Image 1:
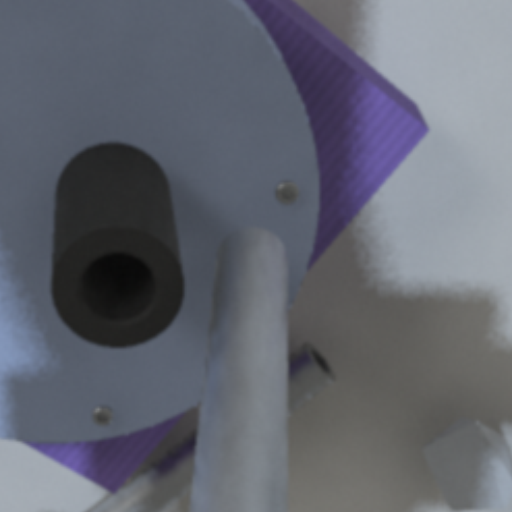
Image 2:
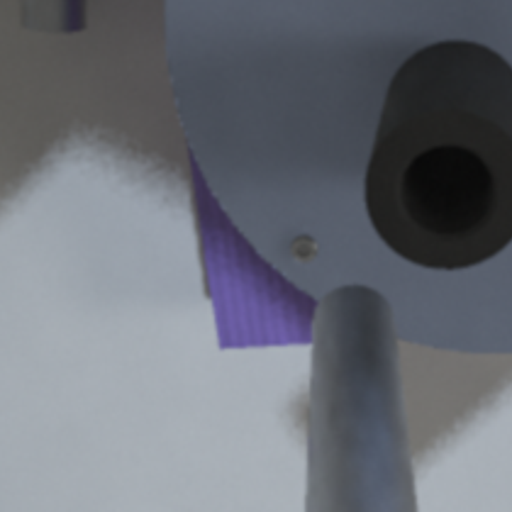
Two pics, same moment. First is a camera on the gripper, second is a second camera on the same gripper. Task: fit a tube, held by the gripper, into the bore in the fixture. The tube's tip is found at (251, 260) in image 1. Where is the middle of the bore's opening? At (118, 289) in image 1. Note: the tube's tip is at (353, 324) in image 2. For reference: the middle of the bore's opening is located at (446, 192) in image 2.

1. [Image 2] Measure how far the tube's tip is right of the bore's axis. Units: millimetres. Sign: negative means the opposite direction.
-11.4

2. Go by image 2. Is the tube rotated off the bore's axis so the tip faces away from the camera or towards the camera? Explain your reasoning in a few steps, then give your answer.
If it were straight, the tube would be seen about 24° from end-on
It's seen about 19° from end-on
Its tail end leans 24 - 19 = 5° towards the camera, so its tip points away from the camera
So: Away

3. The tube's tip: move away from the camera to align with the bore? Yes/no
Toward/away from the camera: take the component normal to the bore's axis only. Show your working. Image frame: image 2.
Image 2: tip at (353, 324), bore at (446, 192)
Image 1: tip at (251, 260), bore at (118, 289)
Let g be the gap along the axis, d the offset away from image 2's camera, and s the offset to the right in image 2
s ≈ -11.4 mm
In image 2 it looks 22.8 mm out along the axis: 0.32 g + 0.95 d + 0.07 s = 22.8
In image 1 it looks -4.4 mm out along the axis: 0.44 g - 0.55 d - 0.71 s = -4.4
Solving: g = 1.9 mm, d = 24.2 mm
So: No
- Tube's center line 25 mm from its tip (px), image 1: (248, 319)
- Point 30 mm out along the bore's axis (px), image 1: (122, 364)
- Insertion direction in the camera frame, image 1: [-0.07, -0.56, 0.82]
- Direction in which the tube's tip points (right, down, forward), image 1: [0.06, -0.56, 0.83]
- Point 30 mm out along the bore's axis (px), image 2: (440, 260)
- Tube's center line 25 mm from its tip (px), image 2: (355, 377)
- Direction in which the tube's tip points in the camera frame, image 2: [0.01, -0.41, 0.91]
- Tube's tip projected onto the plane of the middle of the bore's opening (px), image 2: (354, 319)
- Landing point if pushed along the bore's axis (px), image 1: (250, 255)

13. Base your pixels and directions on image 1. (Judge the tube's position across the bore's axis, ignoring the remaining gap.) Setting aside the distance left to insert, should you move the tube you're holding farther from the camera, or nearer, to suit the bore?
Farther
